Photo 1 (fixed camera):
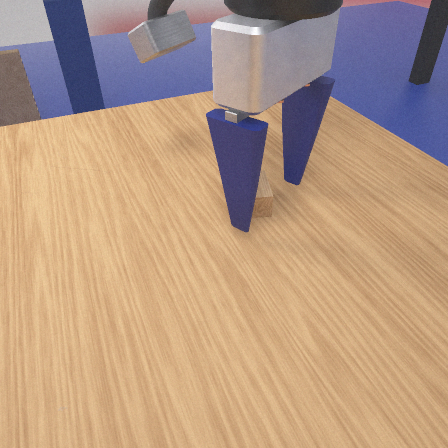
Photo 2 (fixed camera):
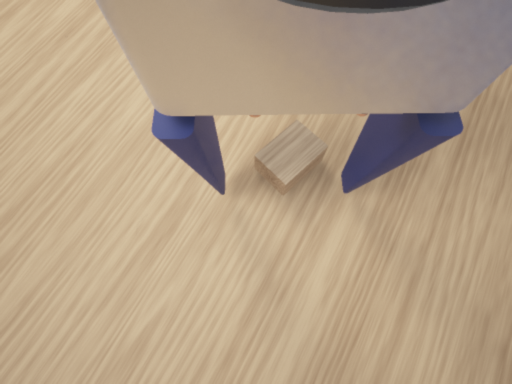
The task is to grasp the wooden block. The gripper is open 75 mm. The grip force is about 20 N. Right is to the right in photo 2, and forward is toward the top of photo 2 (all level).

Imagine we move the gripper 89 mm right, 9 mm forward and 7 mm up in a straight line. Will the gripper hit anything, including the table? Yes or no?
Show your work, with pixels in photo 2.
Path of the gripper's tip: [283, 184] to [425, 165]
Height above the table: 11 mm to 18 mm
After 25 mm, a finger hits the wooden block at [263, 163].
Answer: Yes
